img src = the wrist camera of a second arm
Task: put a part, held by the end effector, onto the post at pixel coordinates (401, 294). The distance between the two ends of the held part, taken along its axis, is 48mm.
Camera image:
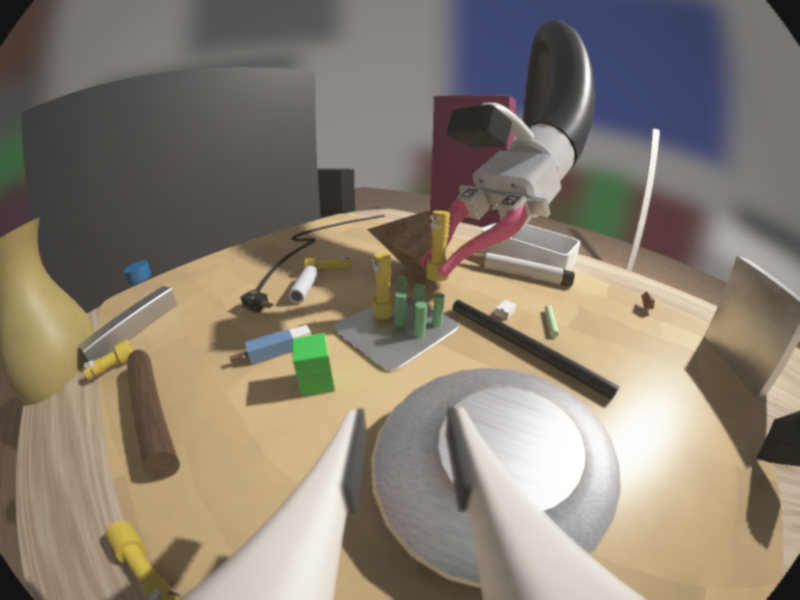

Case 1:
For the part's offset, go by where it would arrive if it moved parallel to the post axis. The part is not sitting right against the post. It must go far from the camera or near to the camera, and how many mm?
Near to the camera, by 18 mm.
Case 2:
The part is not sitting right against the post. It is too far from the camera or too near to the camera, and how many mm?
Too far from the camera, by 18 mm.
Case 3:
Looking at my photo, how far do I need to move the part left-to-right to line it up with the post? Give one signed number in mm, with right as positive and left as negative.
-25 mm
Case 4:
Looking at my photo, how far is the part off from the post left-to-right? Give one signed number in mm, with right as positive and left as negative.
+25 mm
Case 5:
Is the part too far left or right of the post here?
right
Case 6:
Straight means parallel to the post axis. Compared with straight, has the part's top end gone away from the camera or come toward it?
Away
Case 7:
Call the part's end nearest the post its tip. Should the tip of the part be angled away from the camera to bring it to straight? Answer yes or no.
yes
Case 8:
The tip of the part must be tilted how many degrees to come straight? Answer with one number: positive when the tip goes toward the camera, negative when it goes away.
-5°
